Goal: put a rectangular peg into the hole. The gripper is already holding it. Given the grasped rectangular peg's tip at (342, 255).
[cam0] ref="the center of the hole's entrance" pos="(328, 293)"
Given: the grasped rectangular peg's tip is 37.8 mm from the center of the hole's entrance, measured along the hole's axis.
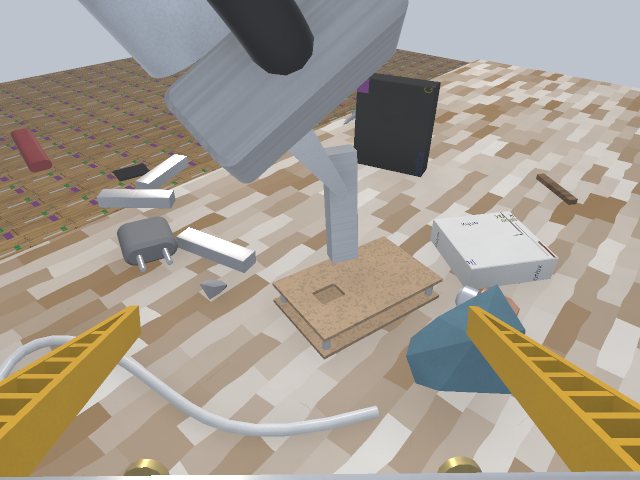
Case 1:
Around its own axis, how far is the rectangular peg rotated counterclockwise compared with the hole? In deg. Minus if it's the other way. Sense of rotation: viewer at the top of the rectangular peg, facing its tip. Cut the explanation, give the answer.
-18

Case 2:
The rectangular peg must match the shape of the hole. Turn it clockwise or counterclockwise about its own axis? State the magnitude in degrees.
counterclockwise, 18 deg

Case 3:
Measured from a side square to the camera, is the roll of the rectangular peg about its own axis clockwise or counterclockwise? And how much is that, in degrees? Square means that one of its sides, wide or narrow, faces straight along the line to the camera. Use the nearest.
counterclockwise, 18 deg

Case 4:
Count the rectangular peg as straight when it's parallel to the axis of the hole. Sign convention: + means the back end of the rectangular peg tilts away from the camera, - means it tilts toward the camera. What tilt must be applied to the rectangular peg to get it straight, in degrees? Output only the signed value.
-4

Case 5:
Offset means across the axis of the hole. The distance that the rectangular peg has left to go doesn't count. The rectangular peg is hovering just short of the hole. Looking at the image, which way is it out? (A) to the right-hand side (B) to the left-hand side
A

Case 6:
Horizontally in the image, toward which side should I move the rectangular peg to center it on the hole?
The left.

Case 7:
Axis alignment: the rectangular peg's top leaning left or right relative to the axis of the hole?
left

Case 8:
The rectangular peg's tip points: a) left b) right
b

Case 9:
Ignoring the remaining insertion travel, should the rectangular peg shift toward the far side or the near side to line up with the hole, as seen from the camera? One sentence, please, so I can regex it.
It should shift toward the far side.
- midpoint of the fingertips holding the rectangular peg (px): (340, 186)
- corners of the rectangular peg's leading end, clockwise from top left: (326, 253), (351, 248), (358, 258), (332, 263)
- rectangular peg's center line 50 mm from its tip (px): (340, 177)
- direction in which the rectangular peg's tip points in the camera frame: [0.05, 0.85, 0.52]
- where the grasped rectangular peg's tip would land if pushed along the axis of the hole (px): (340, 303)
